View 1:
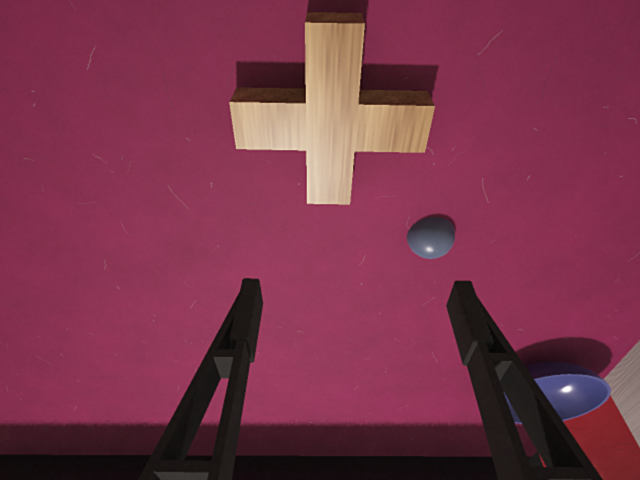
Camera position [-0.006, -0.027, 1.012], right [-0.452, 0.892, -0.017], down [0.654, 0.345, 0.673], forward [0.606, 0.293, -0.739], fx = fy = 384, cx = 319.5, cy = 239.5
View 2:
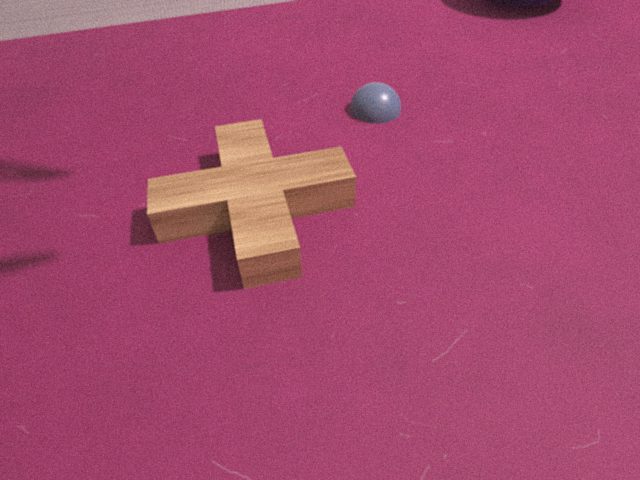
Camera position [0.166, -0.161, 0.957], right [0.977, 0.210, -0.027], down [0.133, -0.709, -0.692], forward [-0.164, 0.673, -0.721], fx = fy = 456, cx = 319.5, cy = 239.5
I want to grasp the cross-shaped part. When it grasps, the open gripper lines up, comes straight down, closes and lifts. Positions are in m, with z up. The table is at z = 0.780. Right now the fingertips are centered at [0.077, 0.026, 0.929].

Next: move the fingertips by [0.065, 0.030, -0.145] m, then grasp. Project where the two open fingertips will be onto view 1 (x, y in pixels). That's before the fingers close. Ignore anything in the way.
[293, 202] and [377, 203]

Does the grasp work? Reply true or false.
false

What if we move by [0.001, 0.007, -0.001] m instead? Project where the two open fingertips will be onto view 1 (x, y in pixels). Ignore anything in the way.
[280, 297] and [463, 299]

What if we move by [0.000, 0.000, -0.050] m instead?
[276, 200] and [422, 201]

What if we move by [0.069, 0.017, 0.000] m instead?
[241, 389] and [378, 391]

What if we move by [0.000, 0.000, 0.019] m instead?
[253, 339] and [464, 342]

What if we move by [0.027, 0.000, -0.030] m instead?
[247, 274] and [392, 275]

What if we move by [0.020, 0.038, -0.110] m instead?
[331, 188] and [434, 189]

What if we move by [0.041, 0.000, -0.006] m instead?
[227, 336] and [379, 338]

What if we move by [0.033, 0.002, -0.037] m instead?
[250, 272] and [386, 273]
